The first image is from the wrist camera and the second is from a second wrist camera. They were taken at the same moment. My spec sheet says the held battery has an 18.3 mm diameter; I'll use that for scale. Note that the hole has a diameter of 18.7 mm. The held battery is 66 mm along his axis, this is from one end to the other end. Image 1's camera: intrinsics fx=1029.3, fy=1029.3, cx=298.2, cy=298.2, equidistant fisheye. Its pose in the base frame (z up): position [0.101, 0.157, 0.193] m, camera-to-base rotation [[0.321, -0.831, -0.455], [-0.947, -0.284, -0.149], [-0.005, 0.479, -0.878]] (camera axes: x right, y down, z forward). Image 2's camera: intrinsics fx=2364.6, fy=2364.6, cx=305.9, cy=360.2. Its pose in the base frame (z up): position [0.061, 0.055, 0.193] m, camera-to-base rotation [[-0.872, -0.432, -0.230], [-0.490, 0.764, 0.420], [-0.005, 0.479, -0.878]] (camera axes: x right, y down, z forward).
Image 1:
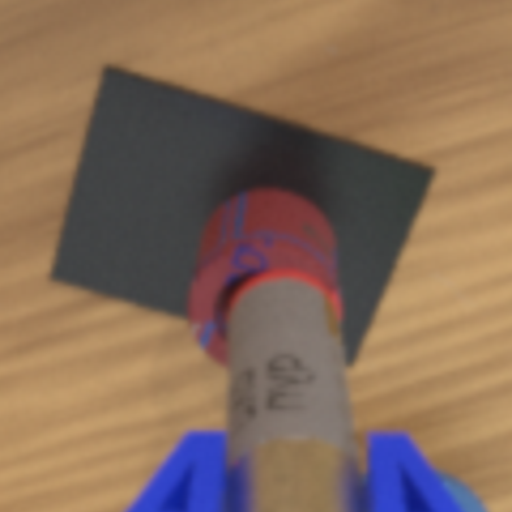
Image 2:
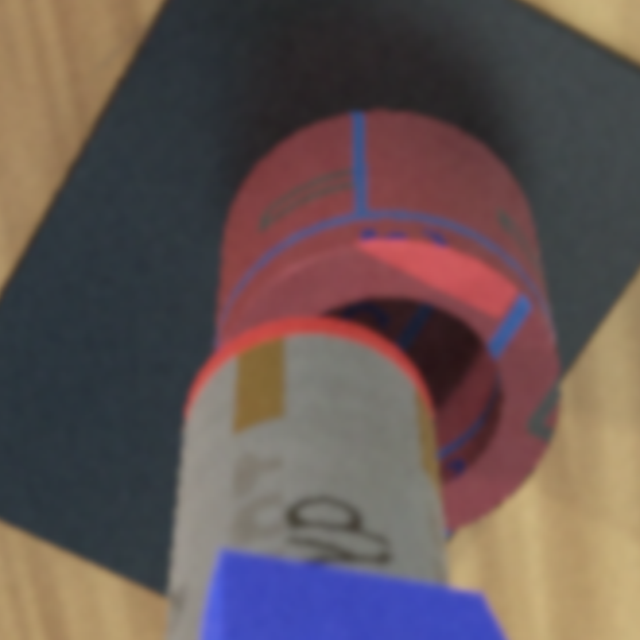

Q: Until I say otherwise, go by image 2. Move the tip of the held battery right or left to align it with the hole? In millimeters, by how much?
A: Right, 6 mm
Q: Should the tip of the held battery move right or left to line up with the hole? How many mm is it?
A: Right, 6 mm
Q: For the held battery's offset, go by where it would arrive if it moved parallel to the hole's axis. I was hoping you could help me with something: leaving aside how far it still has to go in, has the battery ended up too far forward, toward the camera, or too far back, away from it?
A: forward
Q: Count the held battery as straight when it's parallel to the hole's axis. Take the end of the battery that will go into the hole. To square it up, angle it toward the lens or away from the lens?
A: Toward the lens
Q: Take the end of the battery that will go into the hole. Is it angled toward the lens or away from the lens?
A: Away from the lens
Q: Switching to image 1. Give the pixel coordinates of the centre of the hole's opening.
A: [263, 315]
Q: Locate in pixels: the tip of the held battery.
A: [283, 317]
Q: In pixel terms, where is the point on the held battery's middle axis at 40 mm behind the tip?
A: [292, 462]
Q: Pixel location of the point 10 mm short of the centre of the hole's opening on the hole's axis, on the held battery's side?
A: [261, 343]
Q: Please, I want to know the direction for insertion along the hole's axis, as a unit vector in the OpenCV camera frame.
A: [0.01, -0.48, 0.88]
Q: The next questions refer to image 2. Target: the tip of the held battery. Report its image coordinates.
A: [309, 427]
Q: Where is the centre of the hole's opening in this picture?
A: [386, 400]
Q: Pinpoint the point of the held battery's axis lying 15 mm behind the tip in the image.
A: [309, 528]
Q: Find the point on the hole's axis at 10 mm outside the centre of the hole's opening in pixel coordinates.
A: [389, 465]
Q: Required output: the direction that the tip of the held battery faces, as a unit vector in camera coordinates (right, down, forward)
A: [0.00, -0.44, 0.90]
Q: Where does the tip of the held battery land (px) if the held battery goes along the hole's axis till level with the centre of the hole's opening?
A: [310, 343]
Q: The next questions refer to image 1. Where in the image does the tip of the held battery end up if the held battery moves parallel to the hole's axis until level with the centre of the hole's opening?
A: [284, 281]
